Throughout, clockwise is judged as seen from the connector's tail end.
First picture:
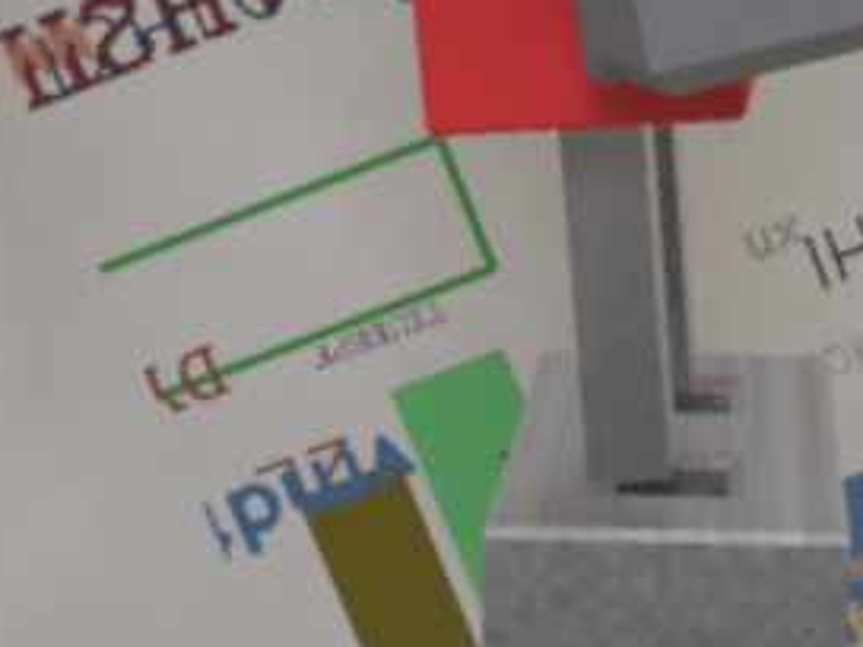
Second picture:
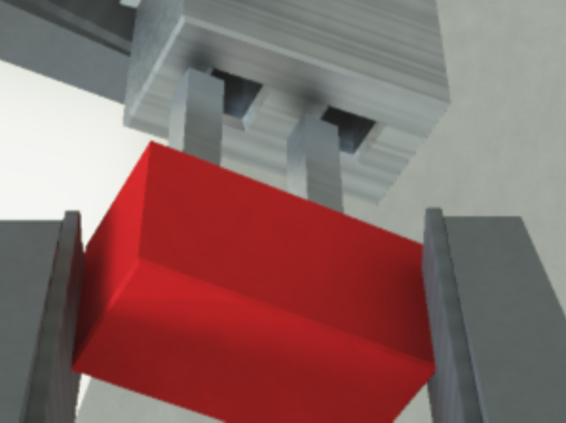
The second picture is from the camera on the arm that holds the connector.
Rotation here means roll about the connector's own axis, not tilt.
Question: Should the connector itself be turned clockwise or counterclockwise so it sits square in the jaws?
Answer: Counterclockwise
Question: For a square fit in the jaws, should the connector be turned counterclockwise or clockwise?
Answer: Counterclockwise
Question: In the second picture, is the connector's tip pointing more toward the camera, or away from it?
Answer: Away
